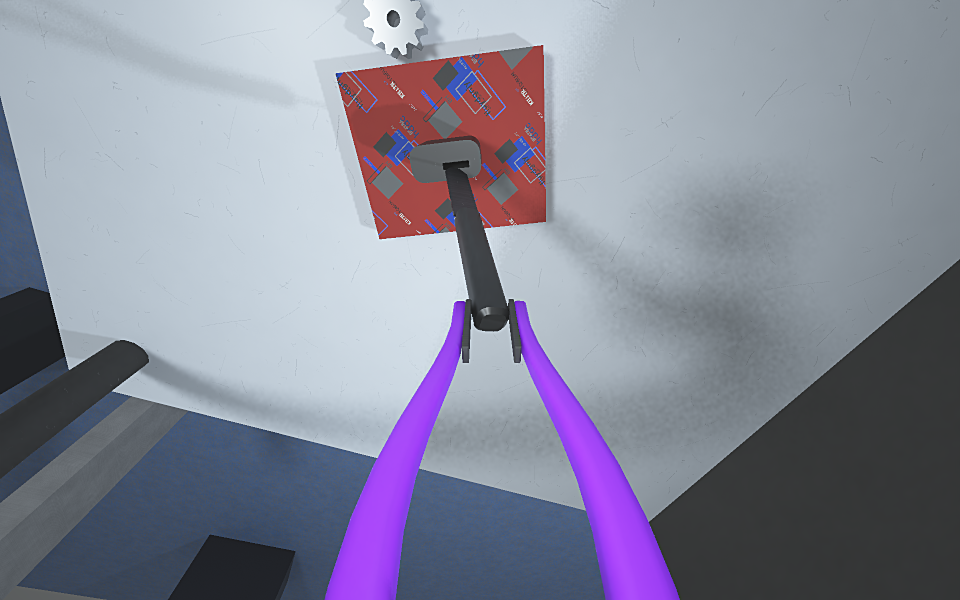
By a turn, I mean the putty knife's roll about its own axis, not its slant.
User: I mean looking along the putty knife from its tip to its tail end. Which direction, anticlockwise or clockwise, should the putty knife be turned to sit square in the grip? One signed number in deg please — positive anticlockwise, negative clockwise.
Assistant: -15.2

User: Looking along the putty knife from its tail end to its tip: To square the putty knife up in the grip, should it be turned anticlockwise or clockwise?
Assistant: anticlockwise

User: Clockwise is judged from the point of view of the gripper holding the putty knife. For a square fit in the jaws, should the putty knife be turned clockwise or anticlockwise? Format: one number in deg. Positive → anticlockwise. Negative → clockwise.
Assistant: 15.2
